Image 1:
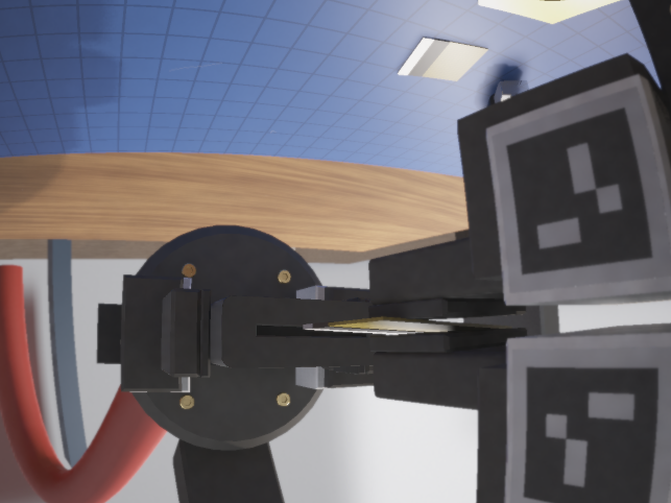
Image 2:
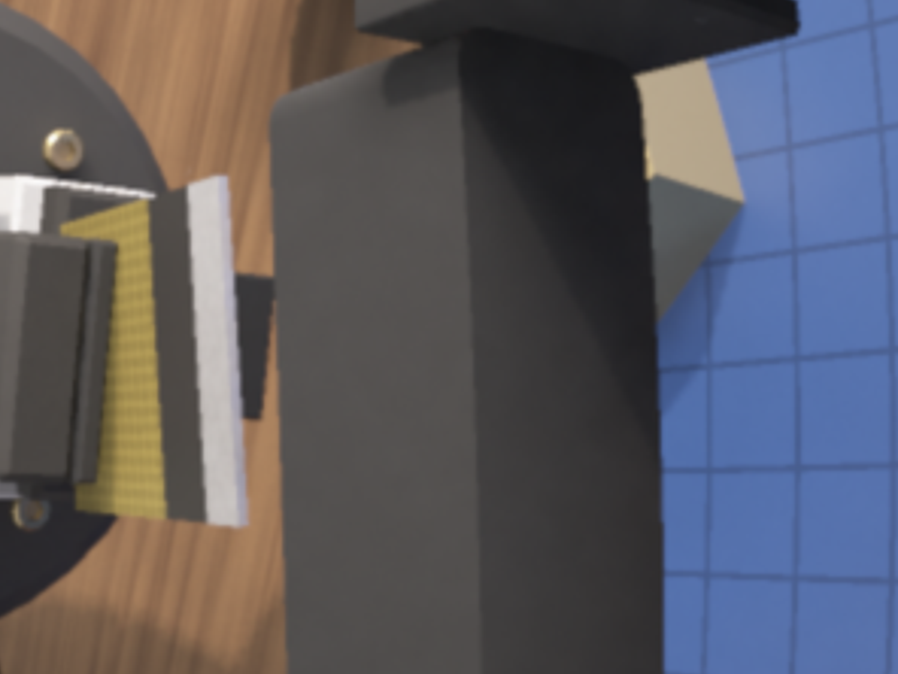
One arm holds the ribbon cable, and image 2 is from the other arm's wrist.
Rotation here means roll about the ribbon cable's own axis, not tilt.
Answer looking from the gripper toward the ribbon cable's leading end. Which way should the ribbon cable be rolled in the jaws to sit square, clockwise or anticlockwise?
Anticlockwise

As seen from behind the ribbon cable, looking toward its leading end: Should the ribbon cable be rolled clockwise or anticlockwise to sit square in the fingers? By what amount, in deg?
Anticlockwise, 5.0°

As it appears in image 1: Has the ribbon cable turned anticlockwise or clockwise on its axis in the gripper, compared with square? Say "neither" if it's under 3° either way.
Clockwise

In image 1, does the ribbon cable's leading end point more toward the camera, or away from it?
Away

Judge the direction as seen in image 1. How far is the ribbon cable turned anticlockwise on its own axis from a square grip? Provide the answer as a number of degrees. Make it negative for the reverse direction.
-5.0
